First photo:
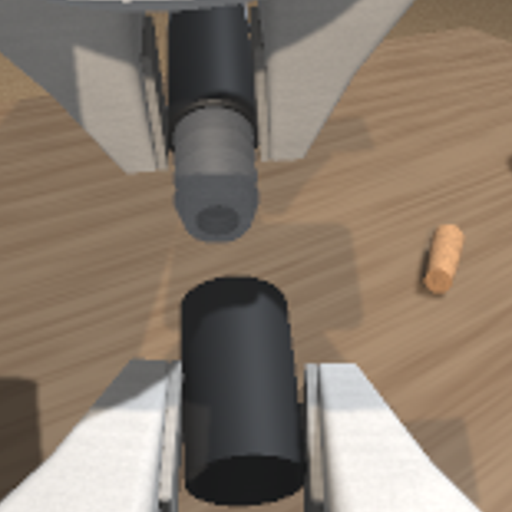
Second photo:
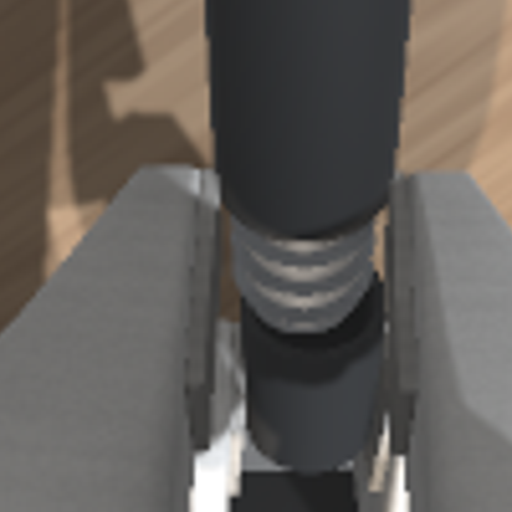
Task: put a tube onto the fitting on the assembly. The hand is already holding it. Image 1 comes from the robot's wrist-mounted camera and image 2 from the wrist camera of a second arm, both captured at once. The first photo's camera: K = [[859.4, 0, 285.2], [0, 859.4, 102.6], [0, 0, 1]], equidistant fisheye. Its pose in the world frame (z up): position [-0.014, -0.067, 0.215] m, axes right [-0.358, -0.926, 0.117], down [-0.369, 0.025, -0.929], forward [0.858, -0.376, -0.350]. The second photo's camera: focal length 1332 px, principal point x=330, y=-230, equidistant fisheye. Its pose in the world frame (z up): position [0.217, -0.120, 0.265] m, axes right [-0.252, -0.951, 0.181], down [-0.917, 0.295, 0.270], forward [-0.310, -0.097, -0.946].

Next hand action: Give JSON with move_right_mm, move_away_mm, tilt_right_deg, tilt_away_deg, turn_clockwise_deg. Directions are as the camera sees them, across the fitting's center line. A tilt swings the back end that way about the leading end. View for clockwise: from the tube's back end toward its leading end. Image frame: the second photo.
{"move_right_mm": -1.4, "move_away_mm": -8.1, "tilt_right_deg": 0, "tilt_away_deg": 0, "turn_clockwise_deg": 0}
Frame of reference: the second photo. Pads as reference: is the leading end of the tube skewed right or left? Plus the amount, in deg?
left, 4.7°
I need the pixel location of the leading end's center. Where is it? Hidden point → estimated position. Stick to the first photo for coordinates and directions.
x=233, y=308
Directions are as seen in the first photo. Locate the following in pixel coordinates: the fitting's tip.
x=217, y=220
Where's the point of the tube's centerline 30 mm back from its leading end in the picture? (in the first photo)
x=244, y=457
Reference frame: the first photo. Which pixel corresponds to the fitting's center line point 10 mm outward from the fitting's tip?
x=220, y=262
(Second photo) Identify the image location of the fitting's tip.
x=302, y=289
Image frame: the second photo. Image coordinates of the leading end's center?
x=313, y=297
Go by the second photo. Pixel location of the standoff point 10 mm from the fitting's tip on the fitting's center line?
x=301, y=332
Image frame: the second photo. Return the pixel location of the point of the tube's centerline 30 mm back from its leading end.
x=310, y=404
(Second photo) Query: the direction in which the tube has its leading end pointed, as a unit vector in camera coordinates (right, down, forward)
[0.03, -0.83, -0.56]
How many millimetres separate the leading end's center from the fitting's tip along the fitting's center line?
14.1 mm
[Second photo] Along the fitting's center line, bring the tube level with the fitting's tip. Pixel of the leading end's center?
x=315, y=235
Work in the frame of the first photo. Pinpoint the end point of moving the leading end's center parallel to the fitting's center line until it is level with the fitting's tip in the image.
x=229, y=248
